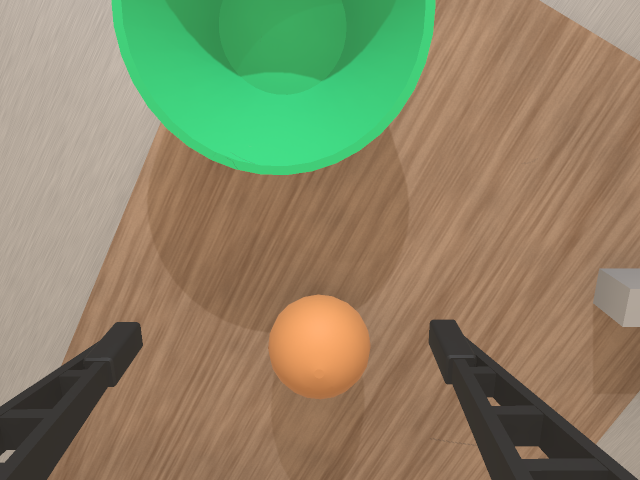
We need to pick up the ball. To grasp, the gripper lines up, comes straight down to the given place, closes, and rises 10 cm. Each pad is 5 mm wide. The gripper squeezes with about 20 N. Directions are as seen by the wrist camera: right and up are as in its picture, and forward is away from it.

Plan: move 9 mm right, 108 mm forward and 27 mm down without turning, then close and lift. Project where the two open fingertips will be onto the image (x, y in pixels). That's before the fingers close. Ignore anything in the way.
[240, 347] and [397, 346]

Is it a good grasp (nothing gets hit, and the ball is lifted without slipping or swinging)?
Yes.

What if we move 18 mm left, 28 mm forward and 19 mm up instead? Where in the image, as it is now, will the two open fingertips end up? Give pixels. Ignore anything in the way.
[116, 258] and [351, 256]

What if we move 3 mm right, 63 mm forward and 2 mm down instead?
[207, 308] and [400, 307]

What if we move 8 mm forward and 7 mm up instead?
[152, 302] and [422, 300]

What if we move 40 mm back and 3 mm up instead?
[63, 361] and [477, 357]
